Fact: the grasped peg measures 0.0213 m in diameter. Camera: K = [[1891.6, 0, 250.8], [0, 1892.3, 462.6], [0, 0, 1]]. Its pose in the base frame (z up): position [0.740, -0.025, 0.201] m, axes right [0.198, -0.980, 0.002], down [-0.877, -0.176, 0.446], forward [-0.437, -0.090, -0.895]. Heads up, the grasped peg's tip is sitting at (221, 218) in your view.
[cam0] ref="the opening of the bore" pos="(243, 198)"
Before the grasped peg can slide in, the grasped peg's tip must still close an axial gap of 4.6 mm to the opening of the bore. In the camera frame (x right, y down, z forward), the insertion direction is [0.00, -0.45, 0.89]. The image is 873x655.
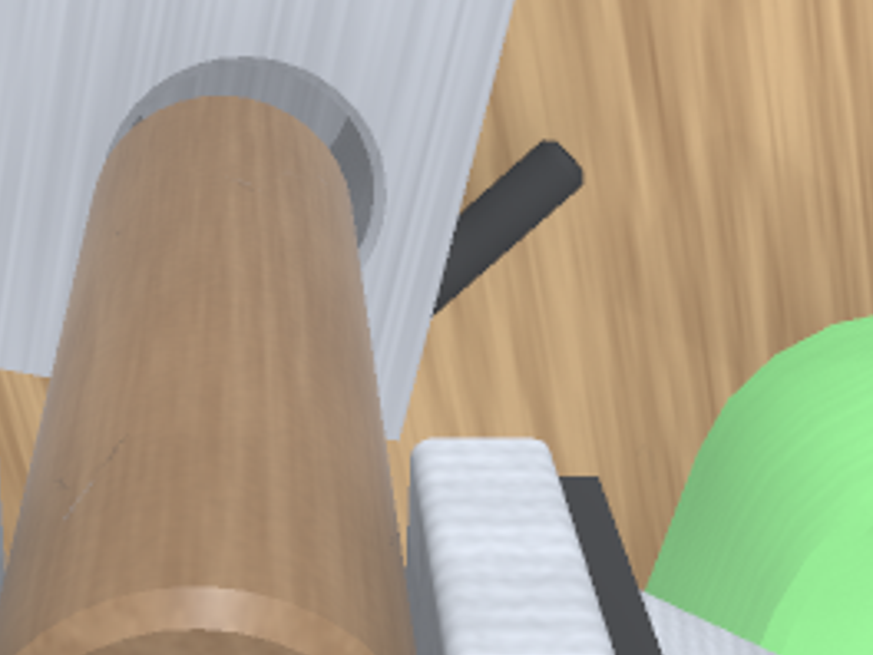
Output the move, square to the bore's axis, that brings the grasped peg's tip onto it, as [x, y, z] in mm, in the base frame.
[0.5, -1.7, 0.0]
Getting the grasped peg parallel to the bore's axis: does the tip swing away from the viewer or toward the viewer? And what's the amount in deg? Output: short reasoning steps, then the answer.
If it were straight, the grasped peg would be seen about 19° from end-on
It's seen about 19° from end-on
Its back end leans 19 - 19 = 0°
So: 0°
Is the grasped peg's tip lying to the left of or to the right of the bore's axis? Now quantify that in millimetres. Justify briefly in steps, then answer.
Tip at (221, 218), bore at (243, 198)
Gap along the axis ≈ 4.6 mm
Pushed straight in, it lands at (222, 200)
Its miss has a component of 21.3 px to the left
Scale that way ≈ 11.92 px/mm
Offset = 21.3 / 11.92 = 1.8 mm
So: 1.8 mm left
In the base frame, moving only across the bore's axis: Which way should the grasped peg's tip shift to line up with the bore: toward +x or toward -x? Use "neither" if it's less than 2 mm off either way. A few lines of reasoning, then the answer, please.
Move to the right ≈ 1.8 mm, along [0.17, -0.98, 0.00]
Move away from the viewer ≈ -0.2 mm, along [-0.98, -0.17, 0.00]
x: 1.8 × 0.17 + -0.2 × -0.98 = 0.5 mm
So: neither
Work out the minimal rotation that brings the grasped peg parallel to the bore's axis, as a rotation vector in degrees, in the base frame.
[0, 0, 0]
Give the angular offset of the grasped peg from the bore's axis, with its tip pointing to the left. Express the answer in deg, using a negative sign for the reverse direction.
0
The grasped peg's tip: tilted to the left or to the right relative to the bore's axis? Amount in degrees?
0°
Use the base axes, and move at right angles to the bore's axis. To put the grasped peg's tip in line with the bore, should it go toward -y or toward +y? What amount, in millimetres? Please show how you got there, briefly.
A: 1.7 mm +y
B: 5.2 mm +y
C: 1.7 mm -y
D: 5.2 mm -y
Move to the right ≈ 1.8 mm, along [0.17, -0.98, 0.00]
Move away from the viewer ≈ -0.2 mm, along [-0.98, -0.17, 0.00]
y: 1.8 × -0.98 + -0.2 × -0.17 = -1.7 mm
So: C
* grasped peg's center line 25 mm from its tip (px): (216, 337)
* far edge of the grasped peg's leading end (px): (219, 323)
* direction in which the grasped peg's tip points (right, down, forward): [0.00, -0.45, 0.89]
